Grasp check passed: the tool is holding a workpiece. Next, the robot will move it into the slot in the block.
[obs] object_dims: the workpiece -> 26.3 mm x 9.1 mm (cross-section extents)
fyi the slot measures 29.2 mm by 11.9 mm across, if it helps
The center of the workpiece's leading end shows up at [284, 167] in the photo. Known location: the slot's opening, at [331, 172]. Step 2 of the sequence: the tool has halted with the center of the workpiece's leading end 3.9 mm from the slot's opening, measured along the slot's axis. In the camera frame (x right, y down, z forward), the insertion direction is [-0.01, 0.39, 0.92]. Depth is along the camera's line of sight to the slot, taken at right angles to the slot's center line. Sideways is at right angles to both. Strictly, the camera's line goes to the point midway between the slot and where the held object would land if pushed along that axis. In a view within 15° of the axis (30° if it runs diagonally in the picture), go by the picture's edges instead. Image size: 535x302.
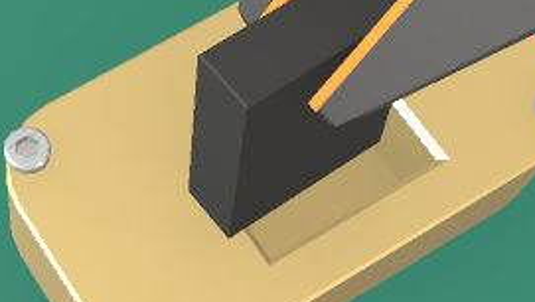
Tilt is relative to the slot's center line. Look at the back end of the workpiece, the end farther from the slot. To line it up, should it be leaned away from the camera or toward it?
Toward it
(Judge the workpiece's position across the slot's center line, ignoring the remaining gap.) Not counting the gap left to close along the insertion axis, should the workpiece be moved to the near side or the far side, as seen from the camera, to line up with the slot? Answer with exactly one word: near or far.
far
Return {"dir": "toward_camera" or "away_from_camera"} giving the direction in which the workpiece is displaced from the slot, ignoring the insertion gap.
{"dir": "toward_camera"}
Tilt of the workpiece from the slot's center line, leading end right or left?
Right
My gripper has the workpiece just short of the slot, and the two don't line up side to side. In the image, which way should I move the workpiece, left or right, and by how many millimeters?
Right, 6.2 mm
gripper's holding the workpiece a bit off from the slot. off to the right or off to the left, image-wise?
to the left
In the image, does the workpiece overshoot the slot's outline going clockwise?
No.
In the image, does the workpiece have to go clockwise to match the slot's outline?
Yes.
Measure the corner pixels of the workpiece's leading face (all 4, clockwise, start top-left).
[188, 191], [336, 98], [379, 142], [228, 240]
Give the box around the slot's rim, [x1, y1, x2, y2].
[222, 93, 439, 256]
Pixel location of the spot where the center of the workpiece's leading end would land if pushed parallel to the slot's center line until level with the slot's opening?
[279, 178]
